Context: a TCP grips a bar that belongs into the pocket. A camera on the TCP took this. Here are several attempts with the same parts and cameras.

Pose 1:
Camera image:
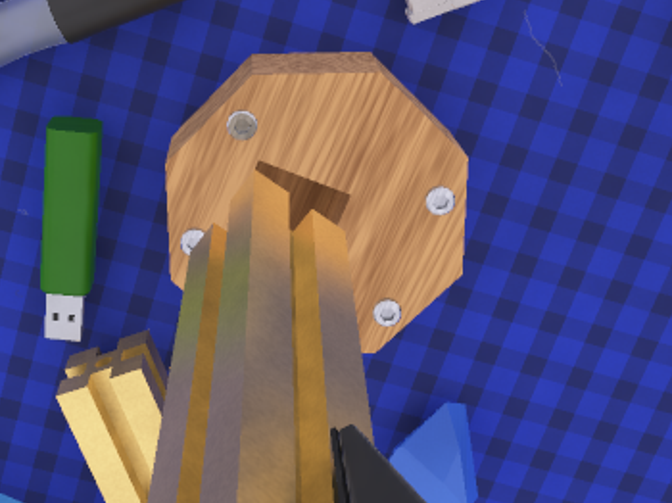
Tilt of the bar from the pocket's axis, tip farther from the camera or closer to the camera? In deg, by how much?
closer, 3.8°
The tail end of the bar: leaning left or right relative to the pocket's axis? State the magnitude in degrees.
left, 1.8°
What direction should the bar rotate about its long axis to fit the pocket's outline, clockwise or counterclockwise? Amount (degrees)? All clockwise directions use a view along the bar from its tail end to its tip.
counterclockwise, 14.5°
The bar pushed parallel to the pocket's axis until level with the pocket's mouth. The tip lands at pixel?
[264, 194]
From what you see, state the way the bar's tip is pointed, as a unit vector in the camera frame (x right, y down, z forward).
[0.02, -0.40, 0.91]

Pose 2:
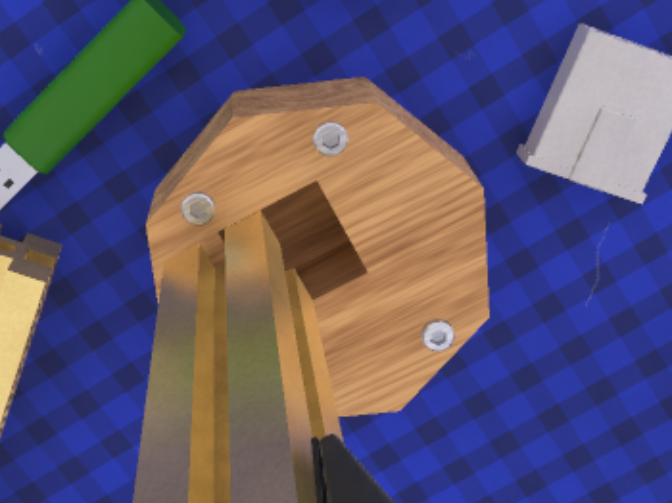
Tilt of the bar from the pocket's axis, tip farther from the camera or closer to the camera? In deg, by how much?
farther, 1.2°
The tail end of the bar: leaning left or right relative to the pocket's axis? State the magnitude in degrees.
right, 1.9°
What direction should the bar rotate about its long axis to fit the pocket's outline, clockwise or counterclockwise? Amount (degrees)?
counterclockwise, 0.1°
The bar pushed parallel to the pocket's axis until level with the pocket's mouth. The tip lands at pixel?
[238, 278]
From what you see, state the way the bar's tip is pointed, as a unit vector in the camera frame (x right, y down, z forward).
[-0.03, -0.32, 0.95]

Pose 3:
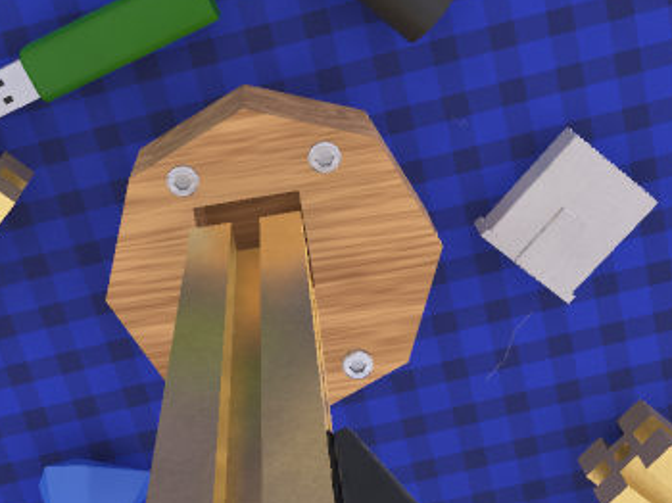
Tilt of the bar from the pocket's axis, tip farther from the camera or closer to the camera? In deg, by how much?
0.0°
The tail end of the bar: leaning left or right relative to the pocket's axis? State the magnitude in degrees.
left, 0.1°
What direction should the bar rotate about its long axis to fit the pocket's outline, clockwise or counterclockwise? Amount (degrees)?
0.0°
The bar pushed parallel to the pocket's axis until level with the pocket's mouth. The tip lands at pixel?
[254, 249]
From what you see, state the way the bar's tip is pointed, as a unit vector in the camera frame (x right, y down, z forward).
[0.00, -0.34, 0.94]

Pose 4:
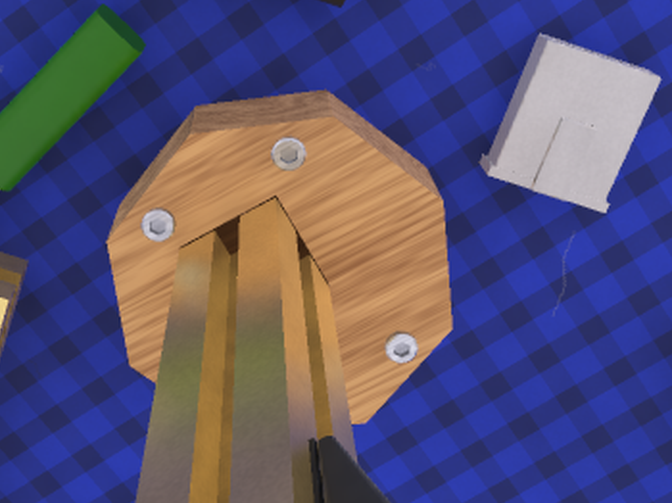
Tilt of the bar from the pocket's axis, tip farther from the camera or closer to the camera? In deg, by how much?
closer, 0.3°
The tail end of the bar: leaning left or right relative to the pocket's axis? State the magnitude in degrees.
0.0°
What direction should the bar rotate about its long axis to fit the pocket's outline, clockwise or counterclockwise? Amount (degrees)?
0.0°
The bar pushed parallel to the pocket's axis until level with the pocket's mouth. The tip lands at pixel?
[254, 267]
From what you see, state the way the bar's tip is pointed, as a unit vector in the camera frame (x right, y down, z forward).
[0.00, -0.35, 0.94]

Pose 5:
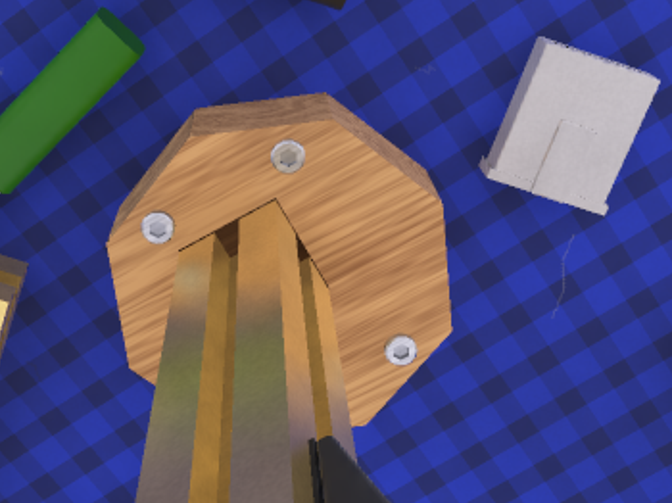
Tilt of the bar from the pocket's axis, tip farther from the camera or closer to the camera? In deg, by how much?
0.0°
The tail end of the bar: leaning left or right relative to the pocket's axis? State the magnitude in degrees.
0.0°
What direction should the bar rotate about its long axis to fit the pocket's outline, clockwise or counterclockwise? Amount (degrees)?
0.0°
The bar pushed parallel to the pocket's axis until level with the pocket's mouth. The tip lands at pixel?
[254, 269]
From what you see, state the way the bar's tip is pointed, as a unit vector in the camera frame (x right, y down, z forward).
[0.00, -0.34, 0.94]
